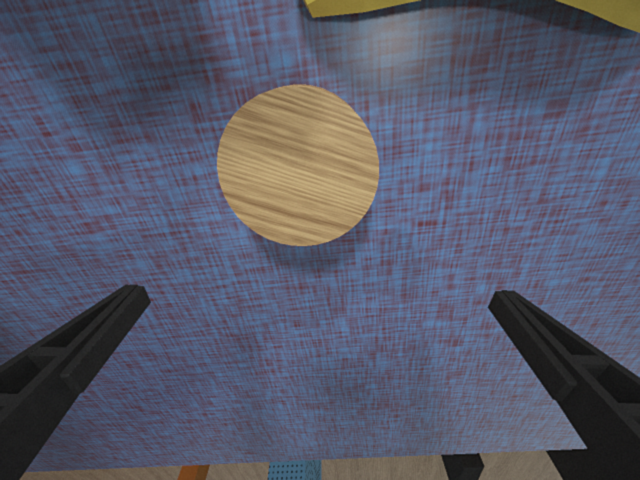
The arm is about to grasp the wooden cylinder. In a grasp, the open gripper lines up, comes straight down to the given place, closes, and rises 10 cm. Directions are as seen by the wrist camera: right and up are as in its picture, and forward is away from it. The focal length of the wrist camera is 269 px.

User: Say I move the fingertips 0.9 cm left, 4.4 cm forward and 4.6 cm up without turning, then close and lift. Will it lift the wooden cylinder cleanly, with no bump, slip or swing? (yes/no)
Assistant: yes
